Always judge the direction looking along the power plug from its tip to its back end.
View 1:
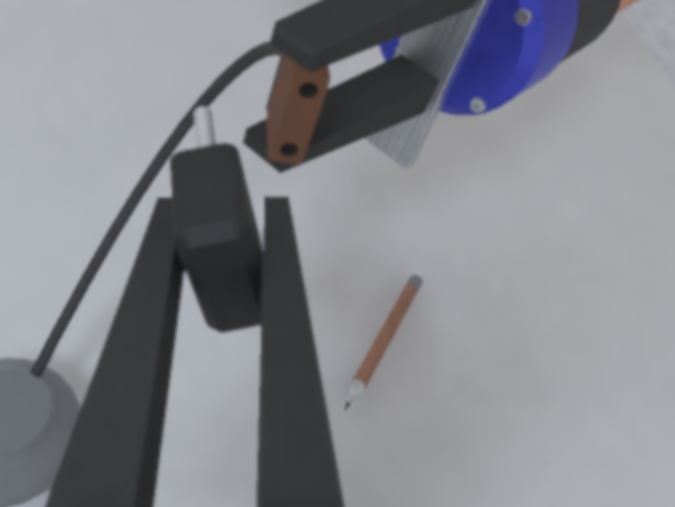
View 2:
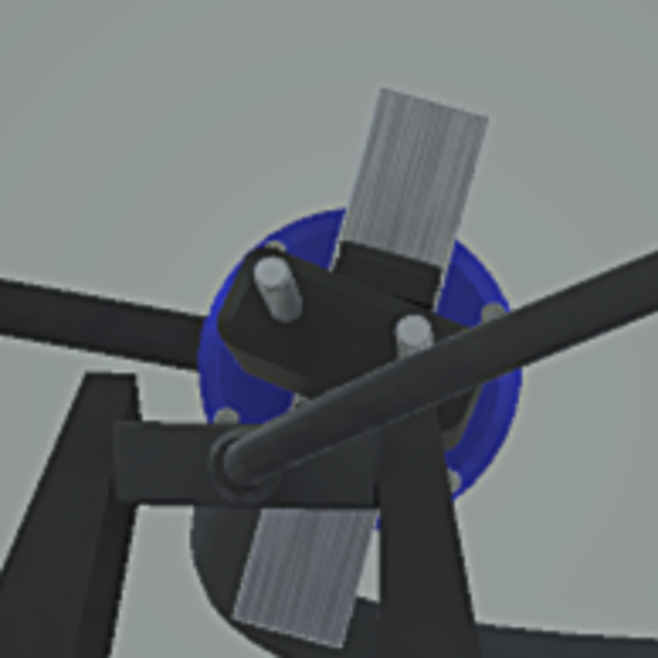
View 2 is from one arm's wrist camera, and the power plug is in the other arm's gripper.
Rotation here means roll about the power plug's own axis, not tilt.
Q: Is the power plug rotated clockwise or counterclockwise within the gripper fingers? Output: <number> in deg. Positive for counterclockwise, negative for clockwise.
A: -7
